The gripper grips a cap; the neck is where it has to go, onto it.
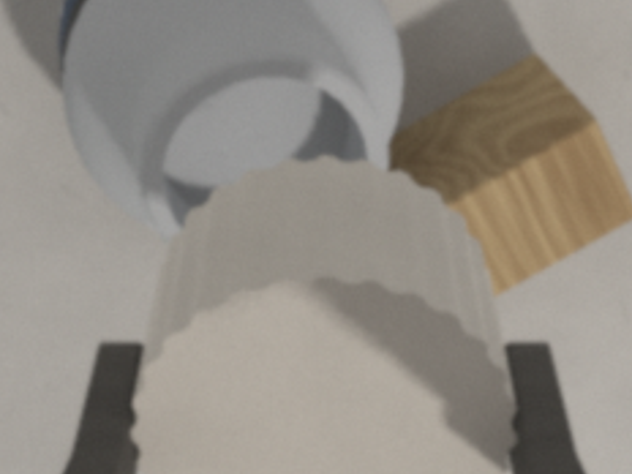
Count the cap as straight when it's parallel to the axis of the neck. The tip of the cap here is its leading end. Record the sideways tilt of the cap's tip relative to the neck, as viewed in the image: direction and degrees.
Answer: Right, 12°

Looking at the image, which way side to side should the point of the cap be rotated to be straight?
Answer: Left

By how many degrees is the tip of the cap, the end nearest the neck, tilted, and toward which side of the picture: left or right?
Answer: 12° to the right

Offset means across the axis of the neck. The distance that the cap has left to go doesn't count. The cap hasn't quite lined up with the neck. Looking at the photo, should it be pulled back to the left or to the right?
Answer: It should be pulled back to the left.

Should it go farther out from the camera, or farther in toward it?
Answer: Farther in toward the camera, 1 mm.
